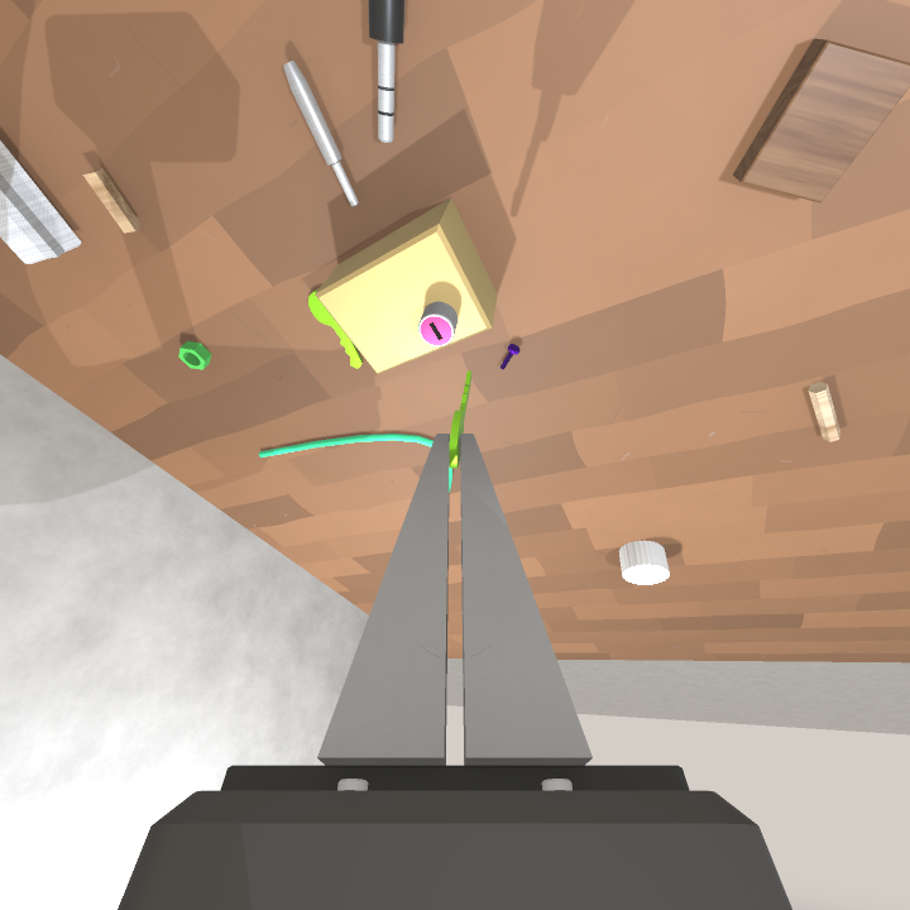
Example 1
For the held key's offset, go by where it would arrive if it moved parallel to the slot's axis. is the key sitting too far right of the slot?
yes
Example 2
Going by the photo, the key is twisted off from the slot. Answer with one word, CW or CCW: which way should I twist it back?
CCW
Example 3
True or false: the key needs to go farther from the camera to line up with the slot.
False
